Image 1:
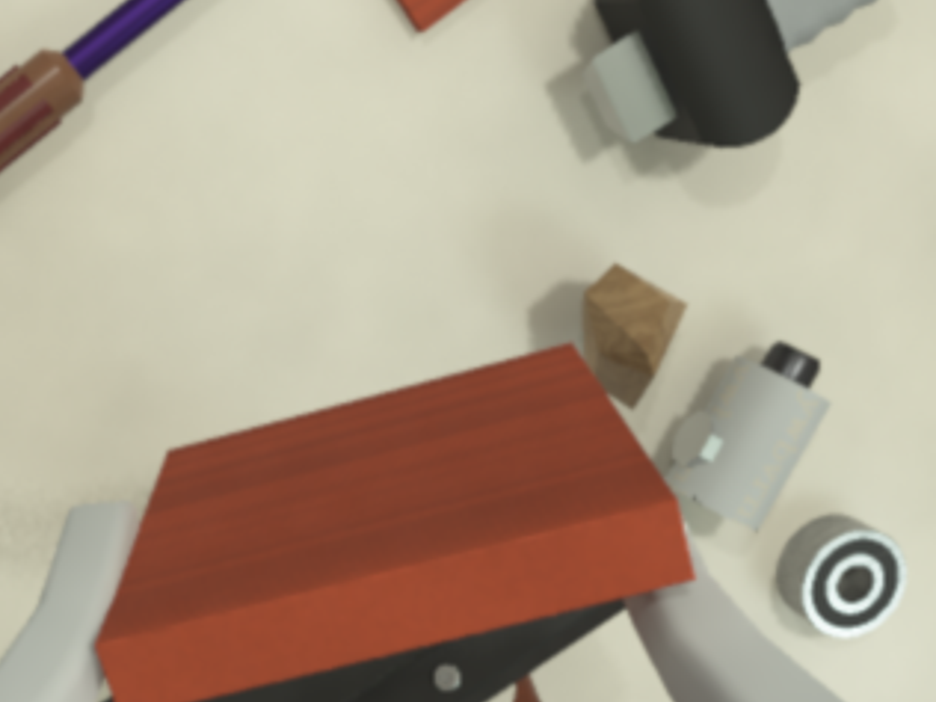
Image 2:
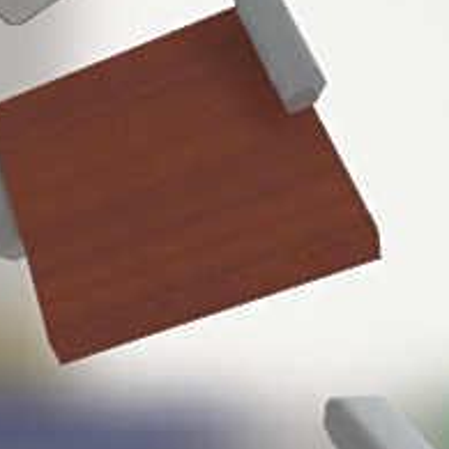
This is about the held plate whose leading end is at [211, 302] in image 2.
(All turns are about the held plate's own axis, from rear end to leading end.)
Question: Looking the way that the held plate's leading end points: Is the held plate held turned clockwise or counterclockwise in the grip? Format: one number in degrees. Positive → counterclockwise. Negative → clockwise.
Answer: 12

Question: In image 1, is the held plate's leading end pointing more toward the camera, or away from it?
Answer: Away
